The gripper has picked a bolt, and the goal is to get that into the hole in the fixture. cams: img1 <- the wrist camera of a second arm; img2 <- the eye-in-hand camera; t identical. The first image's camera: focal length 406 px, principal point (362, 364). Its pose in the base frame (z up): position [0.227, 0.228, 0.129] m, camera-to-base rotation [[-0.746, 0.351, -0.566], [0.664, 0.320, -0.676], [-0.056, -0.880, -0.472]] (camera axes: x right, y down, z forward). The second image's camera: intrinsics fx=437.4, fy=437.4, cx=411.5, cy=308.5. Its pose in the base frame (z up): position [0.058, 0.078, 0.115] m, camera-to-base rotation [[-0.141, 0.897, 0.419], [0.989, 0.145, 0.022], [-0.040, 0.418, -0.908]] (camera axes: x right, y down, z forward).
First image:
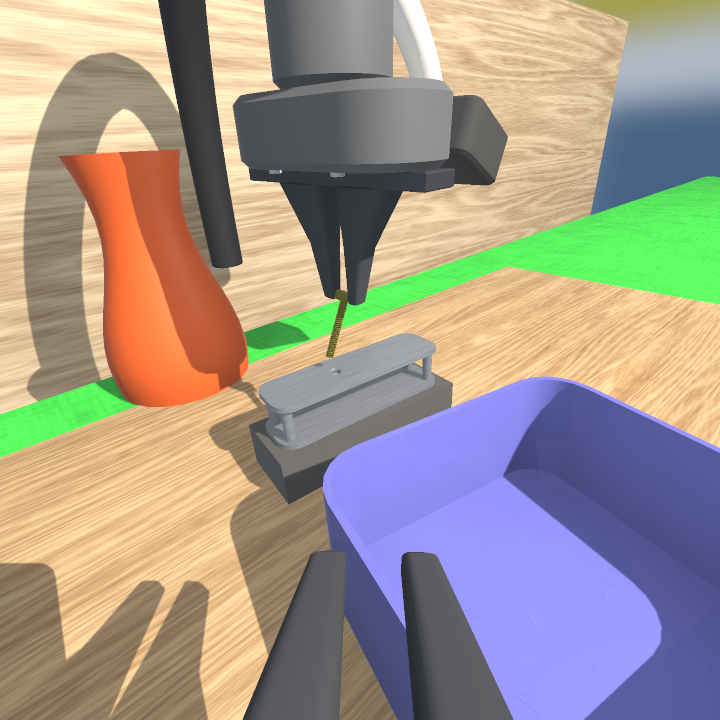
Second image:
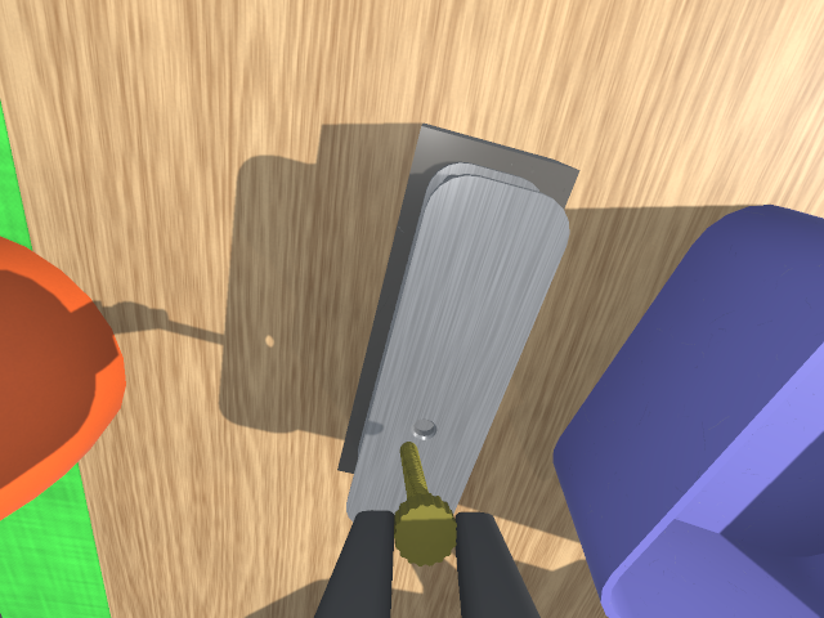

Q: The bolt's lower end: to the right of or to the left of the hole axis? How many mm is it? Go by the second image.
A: left, 3.3 mm
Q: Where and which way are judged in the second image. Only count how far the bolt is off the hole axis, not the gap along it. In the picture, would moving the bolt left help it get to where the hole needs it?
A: No
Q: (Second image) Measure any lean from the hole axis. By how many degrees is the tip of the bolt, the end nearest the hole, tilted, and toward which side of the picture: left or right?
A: 7° to the left
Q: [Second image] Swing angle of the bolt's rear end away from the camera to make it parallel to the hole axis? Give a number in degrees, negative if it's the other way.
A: 20
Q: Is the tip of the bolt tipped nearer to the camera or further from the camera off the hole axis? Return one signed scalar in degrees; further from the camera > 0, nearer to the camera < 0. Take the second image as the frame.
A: 20
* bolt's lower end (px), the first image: (329, 356)
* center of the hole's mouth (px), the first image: (335, 371)
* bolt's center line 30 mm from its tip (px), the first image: (345, 296)
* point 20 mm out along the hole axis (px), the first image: (331, 333)
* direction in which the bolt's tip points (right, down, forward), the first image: [-0.27, 0.92, 0.29]
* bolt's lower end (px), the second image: (408, 449)
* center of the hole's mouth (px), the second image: (424, 429)
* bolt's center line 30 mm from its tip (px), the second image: (424, 528)
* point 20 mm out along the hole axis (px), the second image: (422, 498)
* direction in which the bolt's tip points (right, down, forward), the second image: [-0.09, -0.08, 0.99]
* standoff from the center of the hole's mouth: 7.0 mm
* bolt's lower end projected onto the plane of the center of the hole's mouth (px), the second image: (410, 428)
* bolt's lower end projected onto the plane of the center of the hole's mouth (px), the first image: (330, 369)
